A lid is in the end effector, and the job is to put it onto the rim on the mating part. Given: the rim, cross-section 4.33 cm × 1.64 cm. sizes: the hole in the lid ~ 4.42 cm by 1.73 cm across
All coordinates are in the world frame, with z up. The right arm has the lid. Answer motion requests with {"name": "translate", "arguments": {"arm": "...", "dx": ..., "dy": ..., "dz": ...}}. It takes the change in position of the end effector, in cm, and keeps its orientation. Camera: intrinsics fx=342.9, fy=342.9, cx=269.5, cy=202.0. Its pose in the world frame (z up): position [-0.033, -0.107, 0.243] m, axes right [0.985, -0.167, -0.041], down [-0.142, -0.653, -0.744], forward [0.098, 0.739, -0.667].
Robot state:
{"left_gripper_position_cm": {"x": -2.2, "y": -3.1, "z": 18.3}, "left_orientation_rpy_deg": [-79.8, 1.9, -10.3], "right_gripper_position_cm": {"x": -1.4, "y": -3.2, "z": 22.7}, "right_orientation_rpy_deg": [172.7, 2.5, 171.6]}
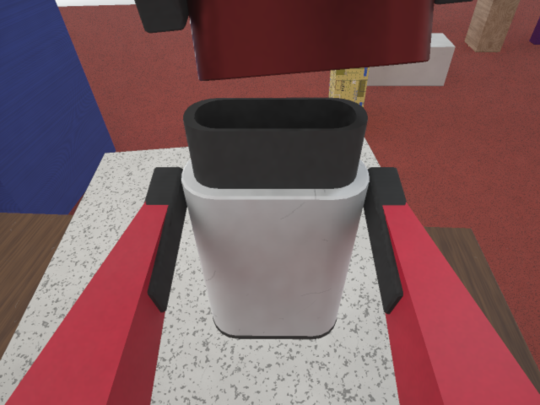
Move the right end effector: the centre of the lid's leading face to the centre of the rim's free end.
{"name": "translate", "arguments": {"arm": "right", "dx": -0.7, "dy": 0.3, "dz": -1.0}}

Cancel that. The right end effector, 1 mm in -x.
{"name": "translate", "arguments": {"arm": "right", "dx": -0.1, "dy": 0.0, "dz": 0.0}}
